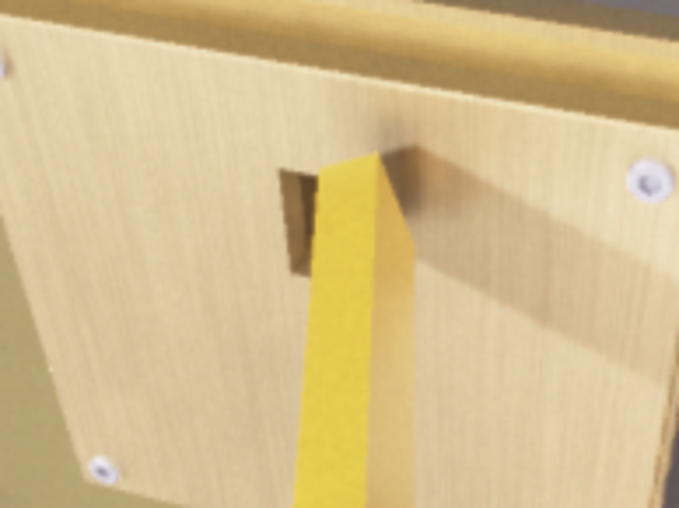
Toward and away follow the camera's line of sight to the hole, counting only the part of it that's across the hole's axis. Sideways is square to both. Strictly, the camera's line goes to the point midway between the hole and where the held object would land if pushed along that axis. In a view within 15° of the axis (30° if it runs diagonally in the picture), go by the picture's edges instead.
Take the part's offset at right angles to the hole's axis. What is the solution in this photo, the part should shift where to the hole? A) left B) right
A
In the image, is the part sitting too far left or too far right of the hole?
Right
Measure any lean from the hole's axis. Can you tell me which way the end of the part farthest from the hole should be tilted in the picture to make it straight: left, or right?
Left
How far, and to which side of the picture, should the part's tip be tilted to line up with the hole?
17° to the right
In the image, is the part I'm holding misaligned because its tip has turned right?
No
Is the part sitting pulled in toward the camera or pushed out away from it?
Pulled in toward the camera, 11 mm.
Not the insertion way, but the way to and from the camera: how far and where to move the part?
11 mm farther from the camera
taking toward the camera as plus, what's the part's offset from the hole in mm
+11 mm
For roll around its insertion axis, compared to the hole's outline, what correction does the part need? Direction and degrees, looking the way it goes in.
Clockwise 16°
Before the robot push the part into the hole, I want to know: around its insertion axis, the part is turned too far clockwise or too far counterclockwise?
Too far counterclockwise
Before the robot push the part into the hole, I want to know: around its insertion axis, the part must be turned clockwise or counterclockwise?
Clockwise
